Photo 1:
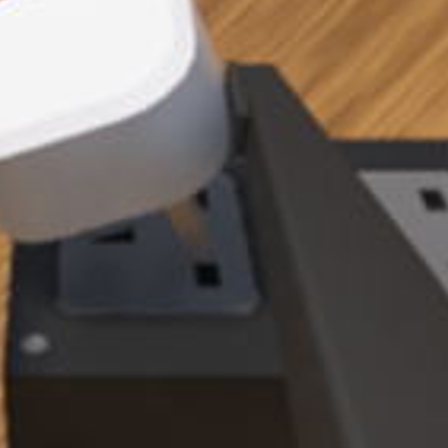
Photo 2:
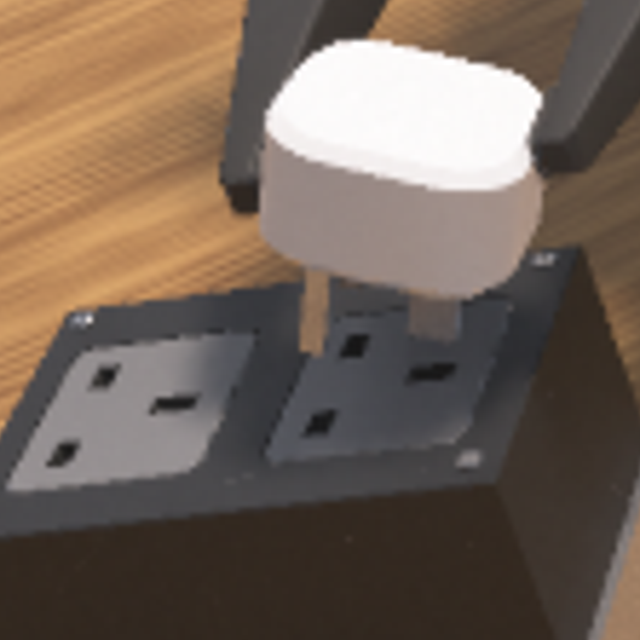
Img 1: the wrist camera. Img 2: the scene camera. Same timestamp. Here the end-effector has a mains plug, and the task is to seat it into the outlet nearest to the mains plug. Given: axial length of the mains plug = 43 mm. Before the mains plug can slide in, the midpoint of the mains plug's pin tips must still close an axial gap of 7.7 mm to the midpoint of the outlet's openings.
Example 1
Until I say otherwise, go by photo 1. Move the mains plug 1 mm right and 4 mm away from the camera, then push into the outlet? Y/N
No. Swing the mains plug's rear end 22 degrees right and 8 degrees away from the camera, pivoting on its tip. Then make that move, and guide it straight in.
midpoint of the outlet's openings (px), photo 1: (151, 235)
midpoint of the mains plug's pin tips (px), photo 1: (147, 217)
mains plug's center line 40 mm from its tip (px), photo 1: (61, 54)
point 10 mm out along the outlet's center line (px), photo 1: (154, 194)
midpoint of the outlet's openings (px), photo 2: (390, 377)
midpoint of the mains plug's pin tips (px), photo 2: (389, 325)
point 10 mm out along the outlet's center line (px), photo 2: (371, 329)
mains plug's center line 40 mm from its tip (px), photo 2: (412, 118)
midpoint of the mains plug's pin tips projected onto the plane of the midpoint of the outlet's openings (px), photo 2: (404, 362)
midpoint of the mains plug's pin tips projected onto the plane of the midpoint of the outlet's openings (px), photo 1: (145, 249)

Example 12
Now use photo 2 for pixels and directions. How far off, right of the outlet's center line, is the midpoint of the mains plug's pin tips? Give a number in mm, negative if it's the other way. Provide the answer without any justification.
3

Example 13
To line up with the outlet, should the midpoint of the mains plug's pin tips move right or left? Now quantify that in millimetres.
left, 3 mm
